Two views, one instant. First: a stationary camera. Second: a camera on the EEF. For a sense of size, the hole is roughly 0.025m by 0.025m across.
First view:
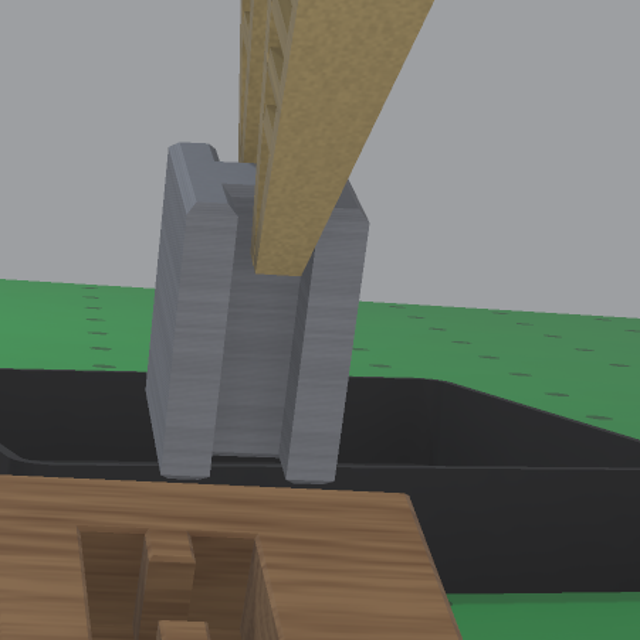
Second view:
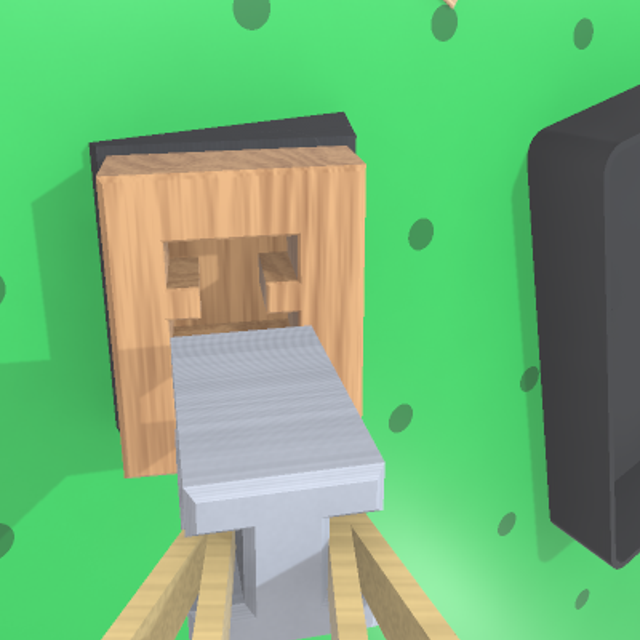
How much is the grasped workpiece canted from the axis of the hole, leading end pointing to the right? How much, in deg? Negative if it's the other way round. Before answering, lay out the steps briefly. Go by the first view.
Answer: Leading end at (235, 442)
20 mm back along its center line: (251, 304)
If it were straight, that would be at (256, 309)
The difference has a component of 5.6 px to the left
At about 7.95 px/mm, that's 5.6 / 7.95 = 0.7 mm
Its back end leans asin(0.7 / 20) = 2° that way, so its leading end points to the right
=> 2
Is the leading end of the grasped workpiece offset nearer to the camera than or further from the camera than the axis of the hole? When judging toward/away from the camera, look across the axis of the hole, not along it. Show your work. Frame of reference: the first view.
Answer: The first view: leading end at (235, 442), hole at (178, 587)
The second view: leading end at (242, 391), hole at (233, 301)
Let g be the gap along the axis, d the offset away from the first view's camera, and s the offset to the right in the first view
s ≈ 4.6 mm
In the first view it looks 19.6 mm out along the axis: 0.79 g + 0.61 d - 0.01 s = 19.6
In the second view it looks -0.5 mm across the axis (right is positive): 0.96 d - 0.3 s = -0.5
Solving: g = 24.2 mm, d = 0.9 mm
=> further
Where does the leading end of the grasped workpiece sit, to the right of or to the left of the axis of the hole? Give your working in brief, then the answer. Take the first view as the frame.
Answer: Leading end at (235, 442), hole at (178, 587)
Gap along the axis ≈ 24.0 mm
Pushed straight in, it lands at (212, 589)
Its miss has a component of 34.0 px to the right
Scale that way ≈ 7.41 px/mm
Offset = 34.0 / 7.41 = 4.6 mm
=> right
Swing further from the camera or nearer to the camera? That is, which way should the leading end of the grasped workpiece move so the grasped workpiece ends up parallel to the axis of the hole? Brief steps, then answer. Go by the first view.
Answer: If it were straight, the grasped workpiece would be seen about 57° from end-on
It's seen about 61° from end-on
Its back end leans 61 - 57 = 4° further from the camera, so its leading end points nearer to the camera
=> further
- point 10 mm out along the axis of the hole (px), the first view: (187, 527)
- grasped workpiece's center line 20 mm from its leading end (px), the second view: (262, 467)
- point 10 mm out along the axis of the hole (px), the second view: (236, 325)
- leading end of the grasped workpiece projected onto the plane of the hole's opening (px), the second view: (233, 324)
